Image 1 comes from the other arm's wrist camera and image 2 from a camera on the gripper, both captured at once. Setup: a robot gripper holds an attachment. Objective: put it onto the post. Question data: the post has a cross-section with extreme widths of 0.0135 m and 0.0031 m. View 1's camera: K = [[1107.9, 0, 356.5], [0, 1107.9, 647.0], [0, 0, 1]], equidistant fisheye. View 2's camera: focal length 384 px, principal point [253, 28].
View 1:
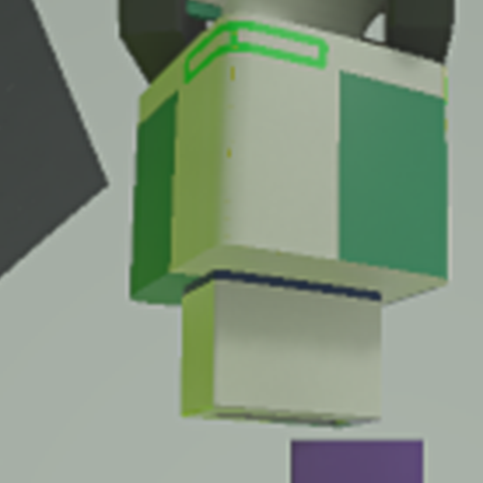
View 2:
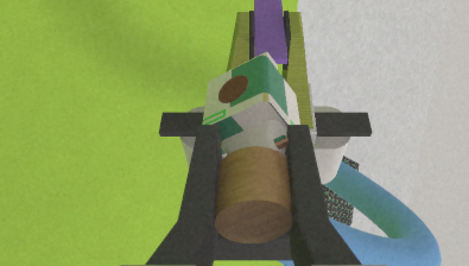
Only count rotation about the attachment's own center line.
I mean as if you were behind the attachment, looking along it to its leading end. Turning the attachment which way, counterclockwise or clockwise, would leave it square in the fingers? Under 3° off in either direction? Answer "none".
Clockwise
